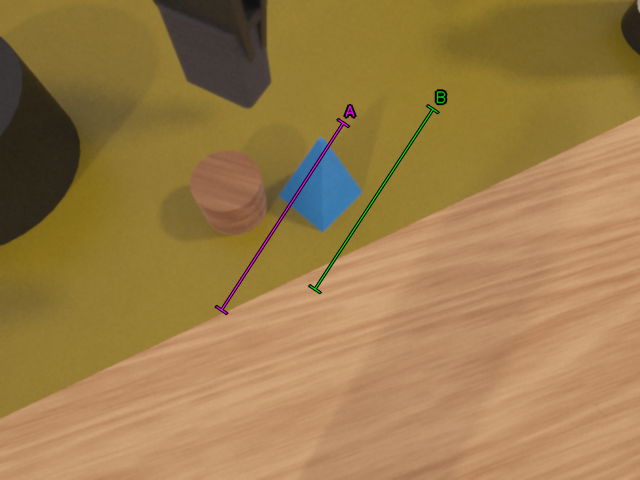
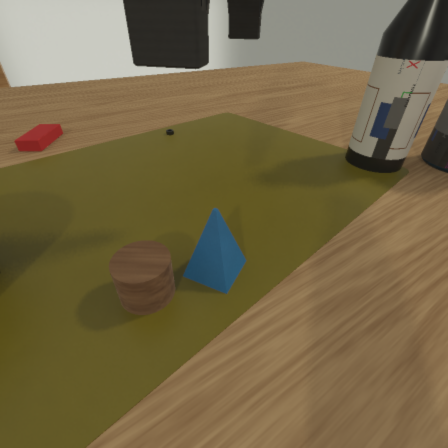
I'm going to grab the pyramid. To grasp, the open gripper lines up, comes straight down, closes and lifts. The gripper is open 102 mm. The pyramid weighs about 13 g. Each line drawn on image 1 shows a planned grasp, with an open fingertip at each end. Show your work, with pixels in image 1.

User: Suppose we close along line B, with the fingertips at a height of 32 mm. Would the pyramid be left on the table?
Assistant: Open fingertips: [315, 289] and [432, 109]
Way in: clear.
Between the pads: nothing. They close 17 mm to the side of it.
Answer: Yes.
